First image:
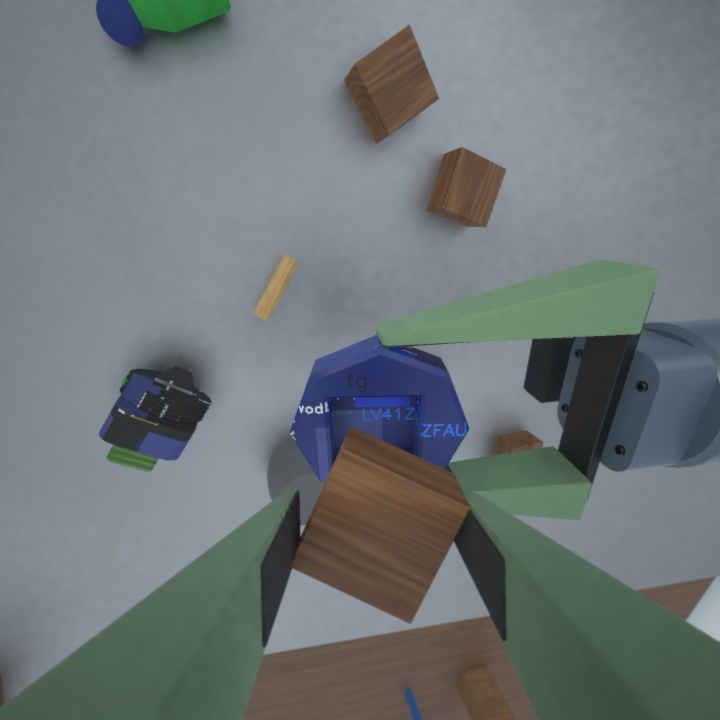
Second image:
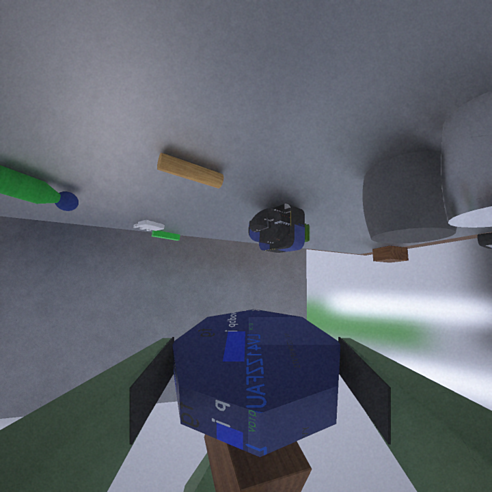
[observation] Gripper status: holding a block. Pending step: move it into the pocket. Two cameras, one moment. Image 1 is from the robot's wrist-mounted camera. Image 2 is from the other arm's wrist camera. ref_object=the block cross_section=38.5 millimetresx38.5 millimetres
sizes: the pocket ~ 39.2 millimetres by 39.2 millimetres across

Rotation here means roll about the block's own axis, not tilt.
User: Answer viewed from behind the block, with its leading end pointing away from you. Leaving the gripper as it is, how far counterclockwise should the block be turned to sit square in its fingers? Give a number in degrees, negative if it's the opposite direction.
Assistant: 25

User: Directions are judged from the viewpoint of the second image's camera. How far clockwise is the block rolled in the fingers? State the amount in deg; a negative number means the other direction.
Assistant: -25

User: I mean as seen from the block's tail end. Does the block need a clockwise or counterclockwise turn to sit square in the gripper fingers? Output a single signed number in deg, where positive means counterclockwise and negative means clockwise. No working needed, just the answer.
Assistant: 25

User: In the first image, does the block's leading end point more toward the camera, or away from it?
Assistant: away

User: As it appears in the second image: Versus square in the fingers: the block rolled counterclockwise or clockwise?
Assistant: counterclockwise
